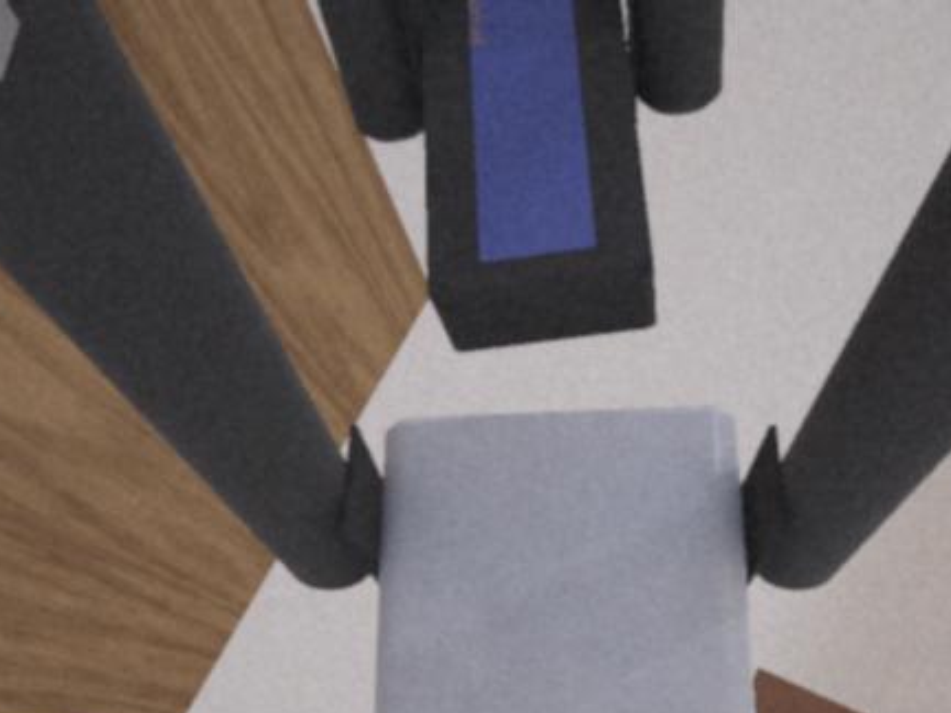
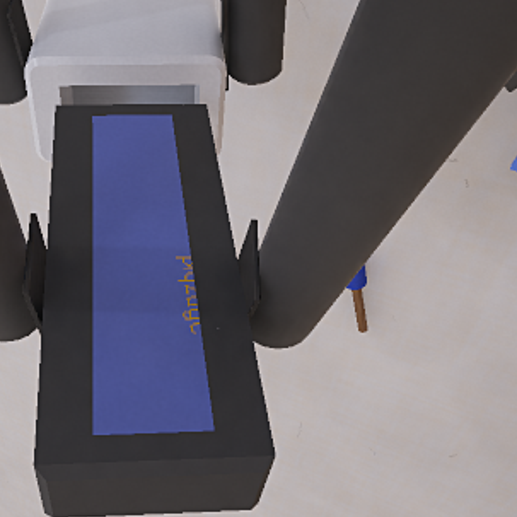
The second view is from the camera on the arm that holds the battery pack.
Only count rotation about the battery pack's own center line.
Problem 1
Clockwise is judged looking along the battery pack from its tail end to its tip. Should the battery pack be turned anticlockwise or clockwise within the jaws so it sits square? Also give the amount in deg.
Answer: 0 degrees
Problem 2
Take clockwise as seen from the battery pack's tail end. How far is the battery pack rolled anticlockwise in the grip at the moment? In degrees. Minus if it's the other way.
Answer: 0
